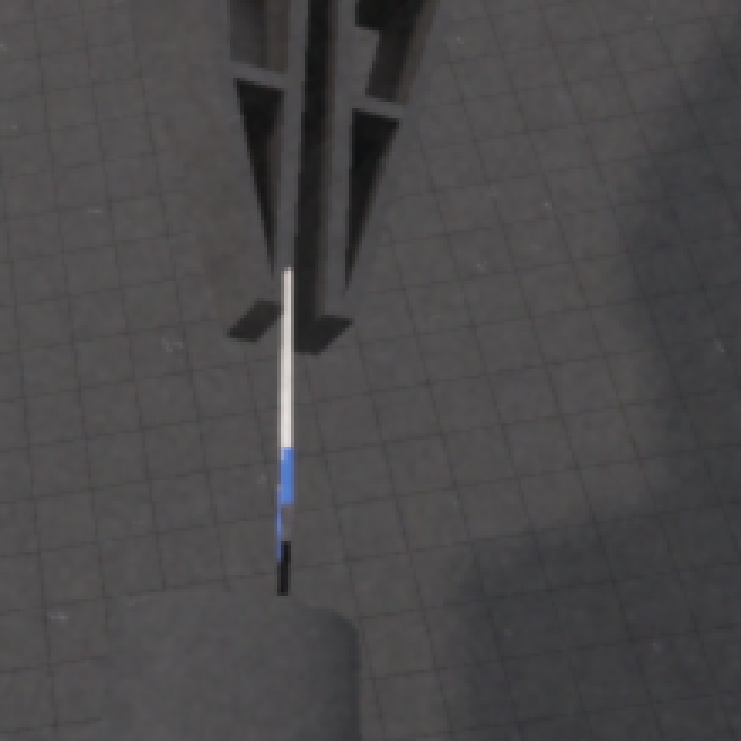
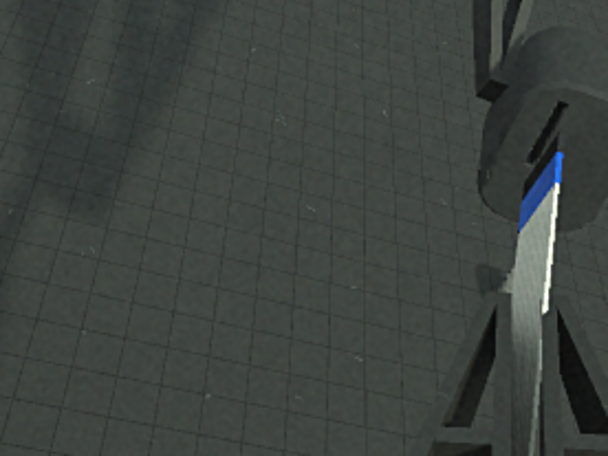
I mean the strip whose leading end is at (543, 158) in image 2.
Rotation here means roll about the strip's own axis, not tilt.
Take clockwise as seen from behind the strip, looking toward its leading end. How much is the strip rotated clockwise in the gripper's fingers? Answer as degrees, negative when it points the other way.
22
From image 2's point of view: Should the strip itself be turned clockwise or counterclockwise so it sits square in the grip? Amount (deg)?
22 degrees counterclockwise
